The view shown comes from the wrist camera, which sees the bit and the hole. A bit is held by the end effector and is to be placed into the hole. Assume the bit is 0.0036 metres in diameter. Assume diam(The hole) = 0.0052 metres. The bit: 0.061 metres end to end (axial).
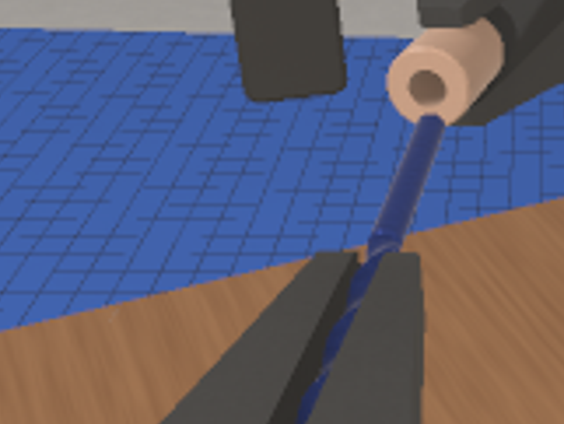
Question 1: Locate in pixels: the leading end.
[432, 124]

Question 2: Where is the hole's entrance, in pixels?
[427, 88]

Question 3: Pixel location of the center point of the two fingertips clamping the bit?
[375, 274]

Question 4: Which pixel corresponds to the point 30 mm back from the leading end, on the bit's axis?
[378, 259]

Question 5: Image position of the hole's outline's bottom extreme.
[428, 107]

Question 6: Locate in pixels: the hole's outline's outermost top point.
[426, 70]

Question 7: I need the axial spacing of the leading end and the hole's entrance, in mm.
6 mm

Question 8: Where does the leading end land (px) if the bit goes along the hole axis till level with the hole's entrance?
[446, 108]

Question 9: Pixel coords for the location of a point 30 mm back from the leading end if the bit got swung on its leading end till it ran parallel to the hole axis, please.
[338, 231]

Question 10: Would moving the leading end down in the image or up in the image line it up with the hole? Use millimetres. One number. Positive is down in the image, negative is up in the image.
-3

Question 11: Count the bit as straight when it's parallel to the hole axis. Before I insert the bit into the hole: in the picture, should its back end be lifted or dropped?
Lifted

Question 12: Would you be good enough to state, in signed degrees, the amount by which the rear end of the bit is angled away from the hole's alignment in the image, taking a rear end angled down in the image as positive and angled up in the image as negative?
+6°

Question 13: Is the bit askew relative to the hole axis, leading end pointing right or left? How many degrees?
left, 8 degrees
